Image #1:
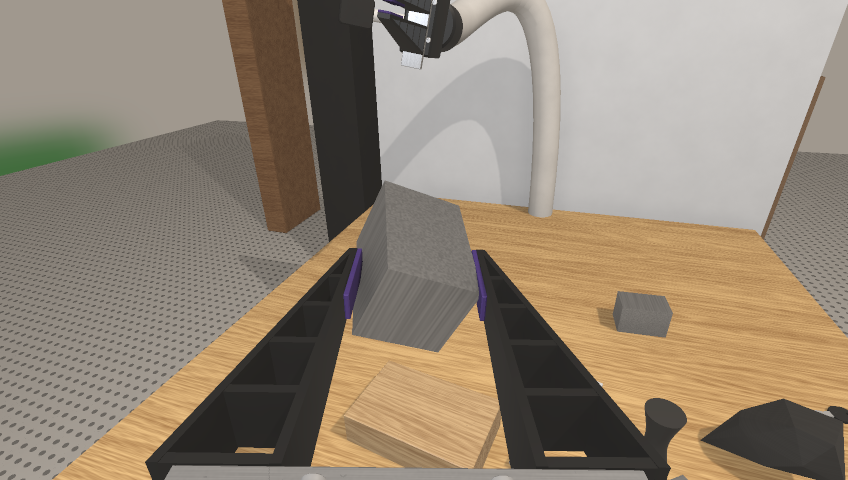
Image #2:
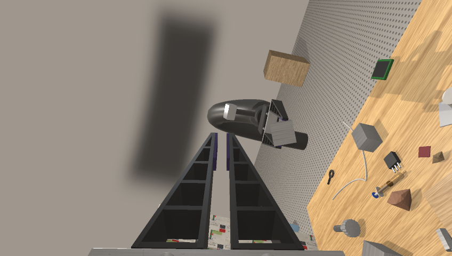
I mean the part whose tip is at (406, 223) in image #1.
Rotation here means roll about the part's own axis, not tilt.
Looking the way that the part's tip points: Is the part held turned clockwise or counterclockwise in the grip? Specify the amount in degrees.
24° clockwise
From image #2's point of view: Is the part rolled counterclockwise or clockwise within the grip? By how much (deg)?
24° counterclockwise
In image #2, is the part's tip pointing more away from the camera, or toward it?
toward
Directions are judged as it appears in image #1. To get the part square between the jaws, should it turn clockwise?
no
